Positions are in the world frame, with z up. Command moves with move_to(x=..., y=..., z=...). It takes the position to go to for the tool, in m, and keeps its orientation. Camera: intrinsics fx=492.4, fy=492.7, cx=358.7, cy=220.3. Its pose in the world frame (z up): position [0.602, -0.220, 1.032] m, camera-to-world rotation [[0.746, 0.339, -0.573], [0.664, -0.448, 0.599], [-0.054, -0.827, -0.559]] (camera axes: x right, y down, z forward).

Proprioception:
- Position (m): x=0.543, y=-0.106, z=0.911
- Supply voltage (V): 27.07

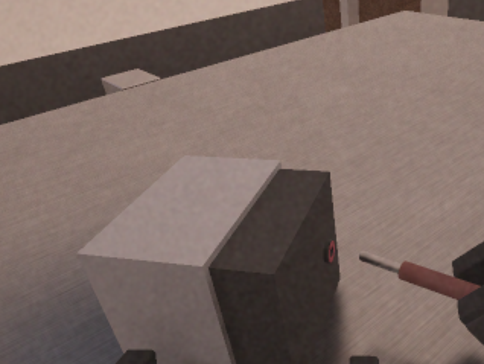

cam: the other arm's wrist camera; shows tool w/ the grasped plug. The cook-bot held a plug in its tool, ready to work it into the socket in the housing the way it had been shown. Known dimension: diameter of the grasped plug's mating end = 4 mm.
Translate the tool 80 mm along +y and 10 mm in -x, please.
move_to(x=0.533, y=-0.026, z=0.911)
